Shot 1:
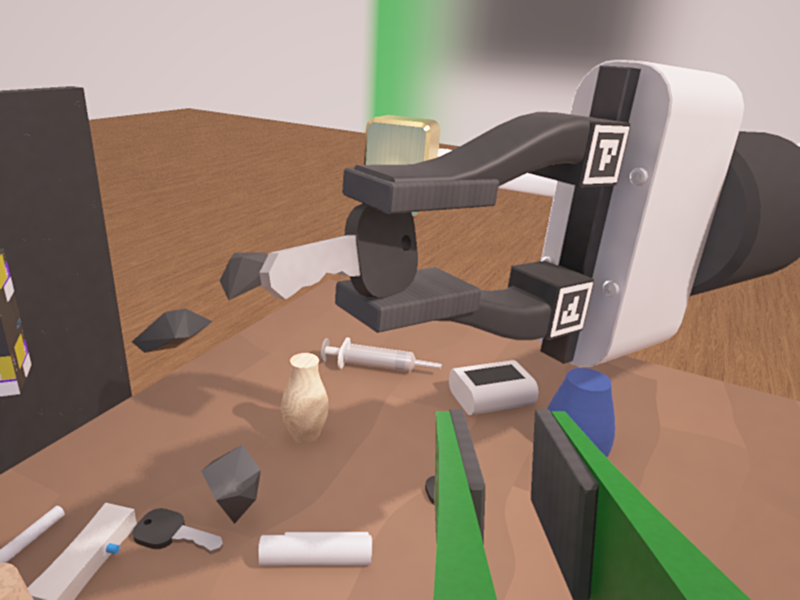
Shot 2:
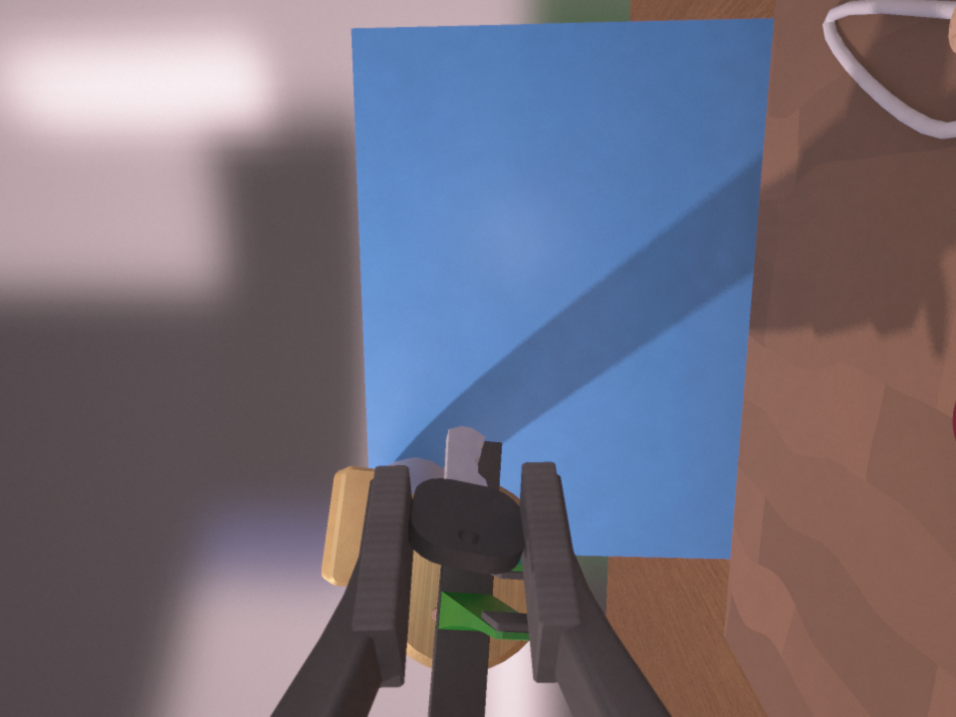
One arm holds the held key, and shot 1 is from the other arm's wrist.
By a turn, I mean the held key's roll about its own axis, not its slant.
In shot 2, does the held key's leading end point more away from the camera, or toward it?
Away

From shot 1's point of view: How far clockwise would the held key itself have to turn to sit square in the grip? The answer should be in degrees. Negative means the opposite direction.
15
